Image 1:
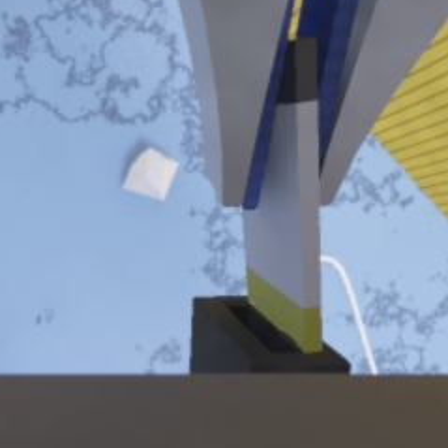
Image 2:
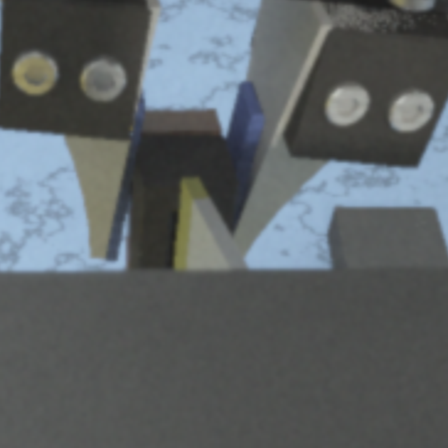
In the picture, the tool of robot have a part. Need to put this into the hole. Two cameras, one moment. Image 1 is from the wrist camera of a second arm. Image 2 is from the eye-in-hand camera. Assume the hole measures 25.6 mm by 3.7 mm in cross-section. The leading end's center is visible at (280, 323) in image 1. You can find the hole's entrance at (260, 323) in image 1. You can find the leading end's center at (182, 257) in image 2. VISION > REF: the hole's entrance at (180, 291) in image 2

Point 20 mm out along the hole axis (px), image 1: (273, 173)
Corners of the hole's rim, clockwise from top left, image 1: (225, 301), (248, 301), (303, 350), (275, 351)
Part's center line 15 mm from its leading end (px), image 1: (275, 206)
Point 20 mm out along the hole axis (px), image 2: (196, 385)
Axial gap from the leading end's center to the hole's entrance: 1.9 mm
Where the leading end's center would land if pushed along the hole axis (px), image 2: (180, 249)
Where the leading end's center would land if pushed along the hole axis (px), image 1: (279, 337)

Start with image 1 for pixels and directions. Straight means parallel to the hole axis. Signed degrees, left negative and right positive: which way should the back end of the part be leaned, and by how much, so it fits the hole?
+8°

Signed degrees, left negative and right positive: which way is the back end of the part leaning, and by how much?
-8°

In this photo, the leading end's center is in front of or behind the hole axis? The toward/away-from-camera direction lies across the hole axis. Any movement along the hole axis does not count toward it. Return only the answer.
In front

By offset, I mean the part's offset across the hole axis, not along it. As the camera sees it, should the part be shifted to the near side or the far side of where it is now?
the far side

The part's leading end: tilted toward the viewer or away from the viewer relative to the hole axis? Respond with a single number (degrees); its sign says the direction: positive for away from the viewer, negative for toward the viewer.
3

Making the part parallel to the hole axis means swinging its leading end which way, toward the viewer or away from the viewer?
Toward

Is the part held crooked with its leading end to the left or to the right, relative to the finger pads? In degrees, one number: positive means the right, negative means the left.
9

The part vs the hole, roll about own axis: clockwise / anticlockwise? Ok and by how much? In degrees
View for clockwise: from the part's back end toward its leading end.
0°

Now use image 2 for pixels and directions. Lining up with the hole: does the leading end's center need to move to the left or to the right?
Left

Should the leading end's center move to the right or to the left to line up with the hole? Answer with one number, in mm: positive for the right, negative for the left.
-1.1
